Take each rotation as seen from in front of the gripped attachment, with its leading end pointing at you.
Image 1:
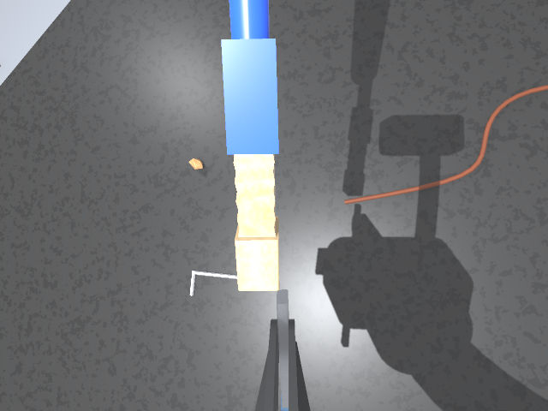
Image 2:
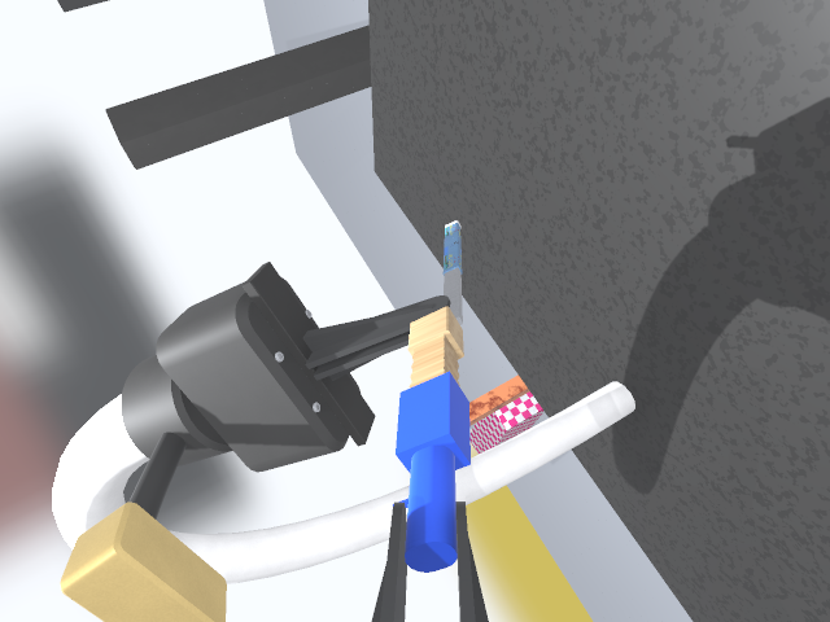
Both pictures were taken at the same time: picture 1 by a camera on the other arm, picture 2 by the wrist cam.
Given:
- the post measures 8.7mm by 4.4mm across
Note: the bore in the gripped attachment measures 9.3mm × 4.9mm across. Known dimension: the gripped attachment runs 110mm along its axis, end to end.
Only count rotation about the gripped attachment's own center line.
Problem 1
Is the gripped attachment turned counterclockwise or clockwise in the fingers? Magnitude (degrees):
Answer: 27° clockwise
